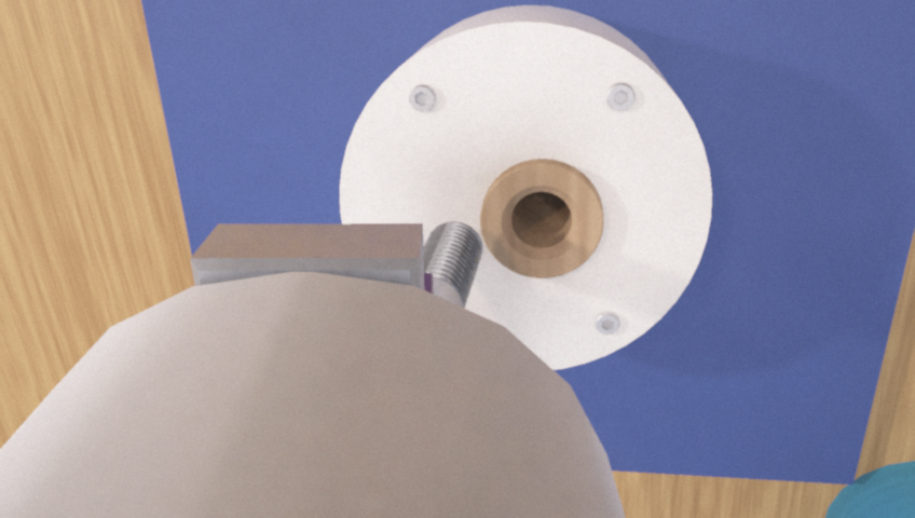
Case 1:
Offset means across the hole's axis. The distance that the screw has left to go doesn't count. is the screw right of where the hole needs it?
no

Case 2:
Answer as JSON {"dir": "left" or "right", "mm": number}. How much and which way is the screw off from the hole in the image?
{"dir": "left", "mm": 16.9}

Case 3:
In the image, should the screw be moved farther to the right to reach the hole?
Yes

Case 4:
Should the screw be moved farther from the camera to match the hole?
No

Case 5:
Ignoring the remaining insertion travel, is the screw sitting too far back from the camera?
Yes.

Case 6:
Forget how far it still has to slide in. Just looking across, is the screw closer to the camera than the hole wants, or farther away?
farther away

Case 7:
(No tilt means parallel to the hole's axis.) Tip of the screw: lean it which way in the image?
Left
